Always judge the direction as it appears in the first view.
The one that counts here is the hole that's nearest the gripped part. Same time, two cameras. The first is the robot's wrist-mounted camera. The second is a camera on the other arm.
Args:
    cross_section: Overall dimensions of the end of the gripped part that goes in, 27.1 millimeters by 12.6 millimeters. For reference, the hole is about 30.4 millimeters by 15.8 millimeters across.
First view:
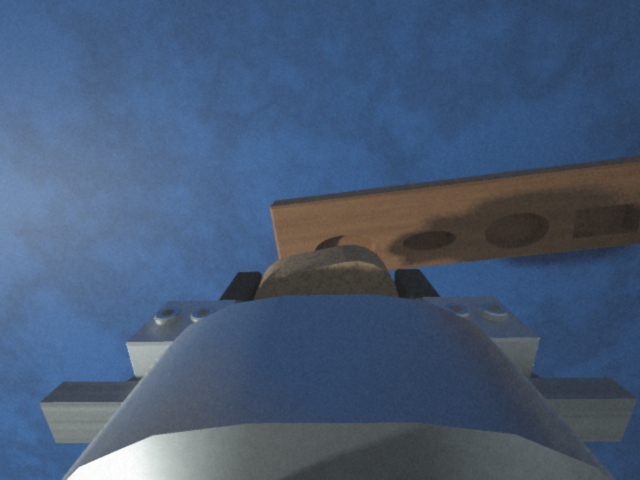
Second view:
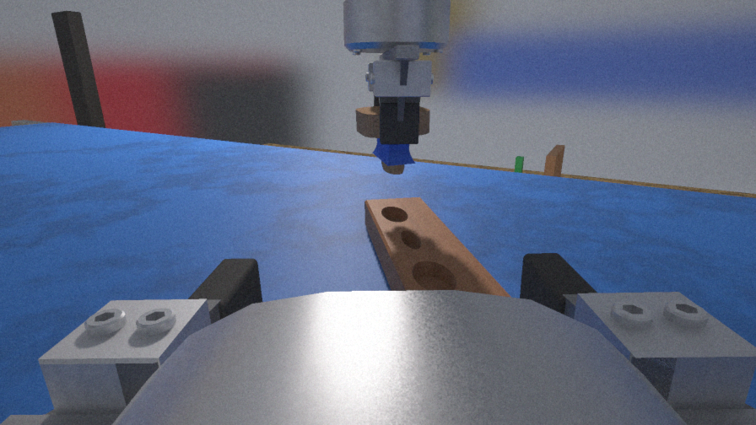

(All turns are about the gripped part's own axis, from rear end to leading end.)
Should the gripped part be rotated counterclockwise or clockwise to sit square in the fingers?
clockwise
